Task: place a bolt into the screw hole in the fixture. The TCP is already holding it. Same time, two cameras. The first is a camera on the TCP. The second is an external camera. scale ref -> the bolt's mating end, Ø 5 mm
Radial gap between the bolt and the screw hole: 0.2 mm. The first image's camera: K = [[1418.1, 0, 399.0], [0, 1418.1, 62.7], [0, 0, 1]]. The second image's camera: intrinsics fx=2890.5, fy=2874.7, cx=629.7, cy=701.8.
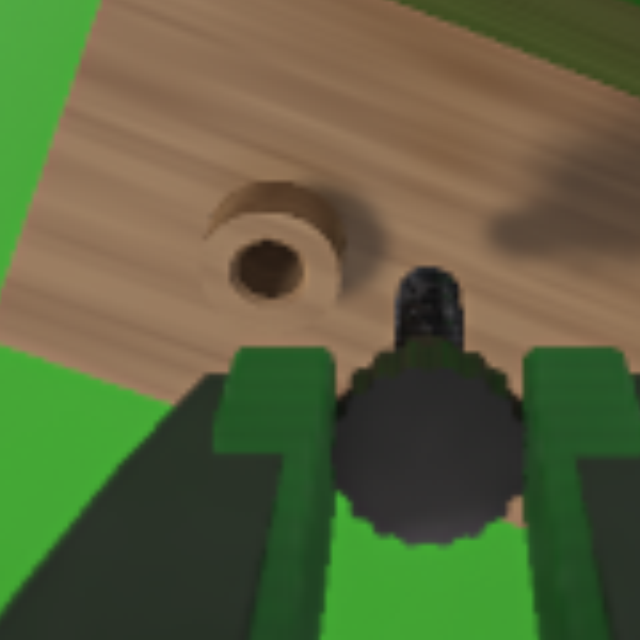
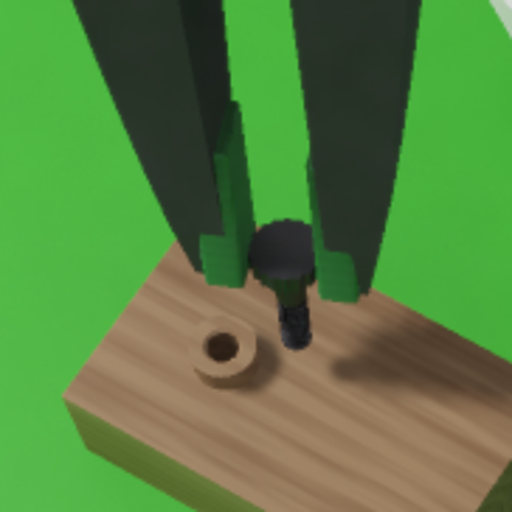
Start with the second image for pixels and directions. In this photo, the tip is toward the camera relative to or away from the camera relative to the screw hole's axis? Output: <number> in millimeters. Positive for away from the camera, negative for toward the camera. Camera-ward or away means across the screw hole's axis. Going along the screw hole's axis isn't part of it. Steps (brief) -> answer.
The second image: tip at (296, 338), screw hole at (222, 346)
The first image: tip at (428, 294), screw hole at (269, 273)
Let g be the gap along the axis, d the offset away from the second image's camera, and s the offset to the right in the second image
s ≈ 11.7 mm
In the second image it looks -2.5 mm out along the axis: 0.46 g + 0.89 d - 0.02 s = -2.5
In the first image it looks -1.0 mm out along the axis: 0.56 g - 0.64 d - 0.53 s = -1.0
Solving: g = 4.0 mm, d = -4.6 mm
Answer: -4.6
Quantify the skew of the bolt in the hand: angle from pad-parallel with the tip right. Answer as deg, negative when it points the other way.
0
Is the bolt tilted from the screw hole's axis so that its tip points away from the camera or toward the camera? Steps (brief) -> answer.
If it were straight, the bolt would be seen about 27° from end-on
It's seen about 36° from end-on
Its back end leans 36 - 27 = 9° away from the camera, so its tip points toward the camera
Answer: Toward
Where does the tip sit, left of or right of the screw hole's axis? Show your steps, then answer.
Tip at (296, 338), screw hole at (222, 346)
Gap along the axis ≈ 4.1 mm
Pushed straight in, it lands at (299, 350)
Its miss has a component of 72.8 px right
Scale that way ≈ 6.2 px/mm
Offset = 72.8 / 6.2 = 11.7 mm
Answer: Right
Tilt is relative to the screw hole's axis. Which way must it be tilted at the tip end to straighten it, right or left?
right
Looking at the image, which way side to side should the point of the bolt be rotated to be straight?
Right
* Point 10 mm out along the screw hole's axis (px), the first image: (251, 349)
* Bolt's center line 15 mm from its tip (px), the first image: (428, 389)
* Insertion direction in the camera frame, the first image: [0.04, -0.41, 0.91]
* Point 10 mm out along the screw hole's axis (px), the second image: (212, 318)
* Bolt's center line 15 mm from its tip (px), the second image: (290, 282)
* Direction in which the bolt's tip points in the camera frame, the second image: [-0.03, 0.48, 0.88]
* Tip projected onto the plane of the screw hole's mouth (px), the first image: (430, 265)
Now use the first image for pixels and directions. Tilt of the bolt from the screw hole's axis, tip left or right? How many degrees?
0°
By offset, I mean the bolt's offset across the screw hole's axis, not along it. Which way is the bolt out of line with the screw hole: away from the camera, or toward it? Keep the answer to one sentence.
It is out of line toward the camera.
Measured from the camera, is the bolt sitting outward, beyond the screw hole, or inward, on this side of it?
Inward
